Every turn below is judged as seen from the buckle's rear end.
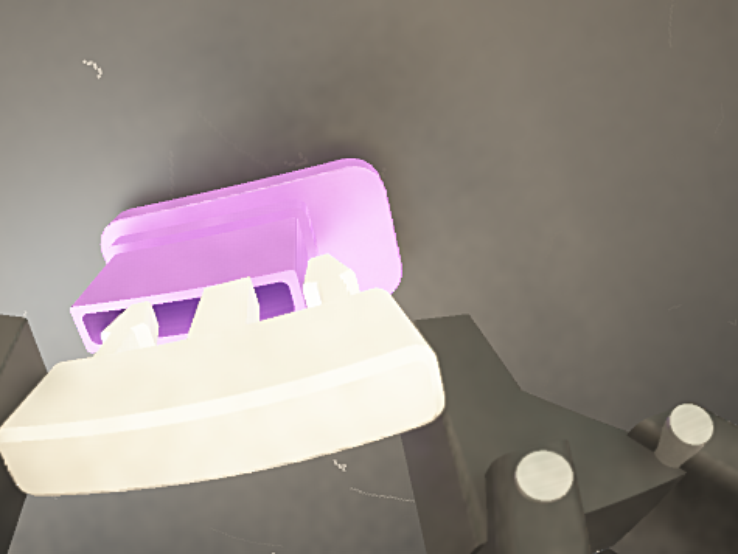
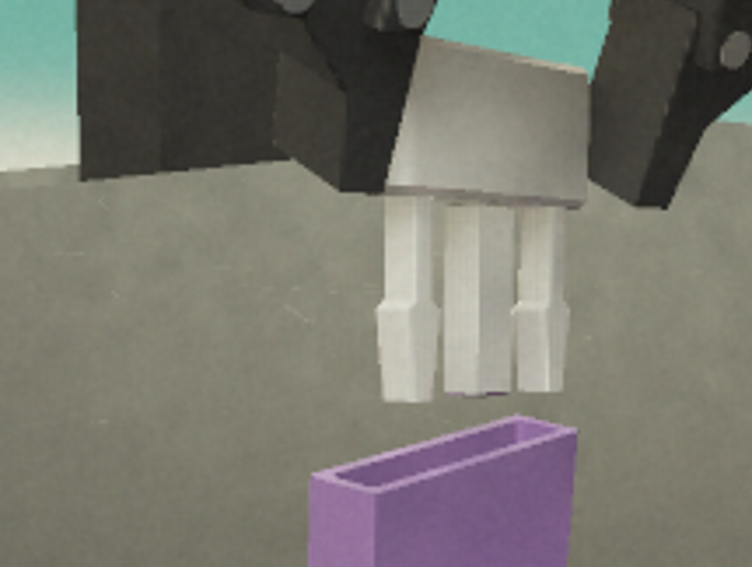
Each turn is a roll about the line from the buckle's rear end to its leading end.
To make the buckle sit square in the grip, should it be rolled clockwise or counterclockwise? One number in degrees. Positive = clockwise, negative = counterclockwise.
15.2
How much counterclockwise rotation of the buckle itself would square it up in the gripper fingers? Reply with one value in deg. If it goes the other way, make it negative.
-15.2
